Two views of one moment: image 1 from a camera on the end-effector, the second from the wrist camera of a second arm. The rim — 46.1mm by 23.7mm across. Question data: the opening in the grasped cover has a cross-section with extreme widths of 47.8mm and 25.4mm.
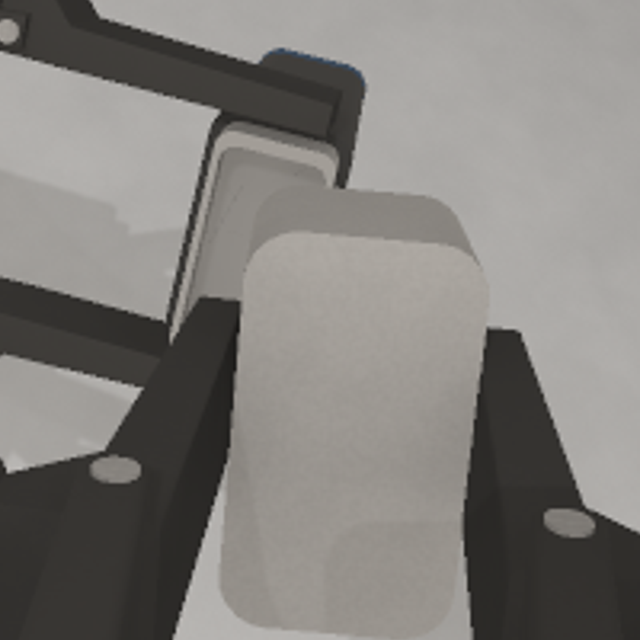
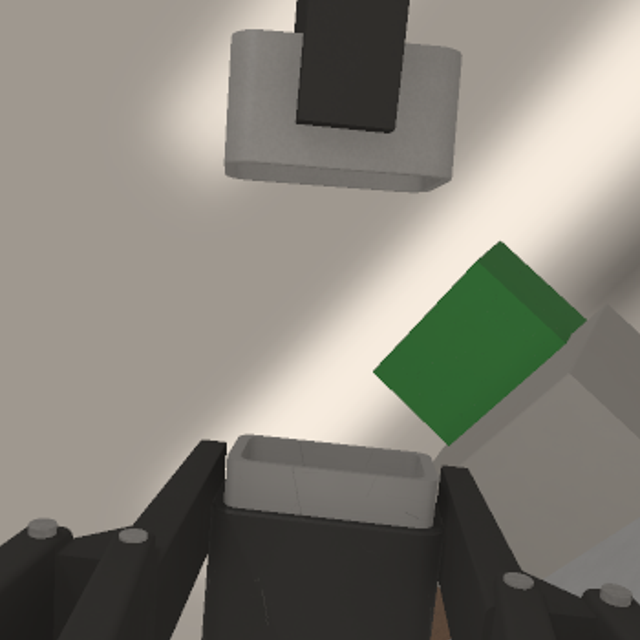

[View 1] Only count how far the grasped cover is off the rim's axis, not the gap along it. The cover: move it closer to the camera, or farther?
Farther
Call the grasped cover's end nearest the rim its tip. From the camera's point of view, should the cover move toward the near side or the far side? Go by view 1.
Toward the far side.
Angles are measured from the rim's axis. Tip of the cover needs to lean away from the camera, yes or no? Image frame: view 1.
No
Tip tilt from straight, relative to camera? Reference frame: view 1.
2° away from the camera.
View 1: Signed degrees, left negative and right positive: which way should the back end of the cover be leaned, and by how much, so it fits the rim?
-4°
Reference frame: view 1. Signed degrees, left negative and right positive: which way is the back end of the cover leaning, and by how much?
+4°
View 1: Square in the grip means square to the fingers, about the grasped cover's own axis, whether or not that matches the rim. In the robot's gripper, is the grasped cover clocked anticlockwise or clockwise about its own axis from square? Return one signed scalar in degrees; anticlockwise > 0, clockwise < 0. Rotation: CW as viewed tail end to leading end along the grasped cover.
0
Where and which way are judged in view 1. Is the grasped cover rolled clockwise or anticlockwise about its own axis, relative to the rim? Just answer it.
anticlockwise
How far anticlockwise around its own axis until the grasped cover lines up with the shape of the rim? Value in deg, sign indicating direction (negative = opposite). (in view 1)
-9
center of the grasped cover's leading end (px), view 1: [345, 366]
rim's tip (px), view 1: [251, 256]
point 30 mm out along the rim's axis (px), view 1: [232, 304]
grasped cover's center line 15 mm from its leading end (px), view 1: [348, 403]
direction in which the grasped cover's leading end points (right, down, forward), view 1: [0.01, -0.19, 0.98]
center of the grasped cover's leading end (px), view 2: [334, 178]
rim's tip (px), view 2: [333, 456]
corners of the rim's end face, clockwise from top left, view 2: [240, 433], [429, 453], [440, 482], [224, 459]
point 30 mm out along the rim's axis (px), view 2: [346, 325]
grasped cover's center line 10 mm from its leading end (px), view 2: [336, 135]
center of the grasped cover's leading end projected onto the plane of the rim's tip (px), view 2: [309, 432]
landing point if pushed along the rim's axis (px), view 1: [358, 250]
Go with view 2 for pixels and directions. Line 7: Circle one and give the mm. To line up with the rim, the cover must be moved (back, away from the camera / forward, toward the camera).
Forward, toward the camera, 20 mm
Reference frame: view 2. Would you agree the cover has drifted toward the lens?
No
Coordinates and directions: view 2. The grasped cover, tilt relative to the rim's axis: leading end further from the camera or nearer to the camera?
nearer
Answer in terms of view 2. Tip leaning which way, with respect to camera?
Toward the camera.
